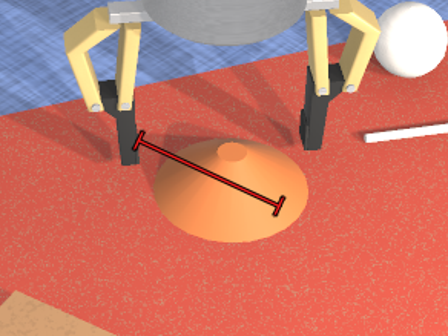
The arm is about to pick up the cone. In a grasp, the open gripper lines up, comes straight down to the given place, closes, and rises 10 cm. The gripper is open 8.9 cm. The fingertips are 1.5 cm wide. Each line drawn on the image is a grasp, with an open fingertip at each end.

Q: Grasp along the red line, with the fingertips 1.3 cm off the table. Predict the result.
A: It slips out of the fingers as they lift.
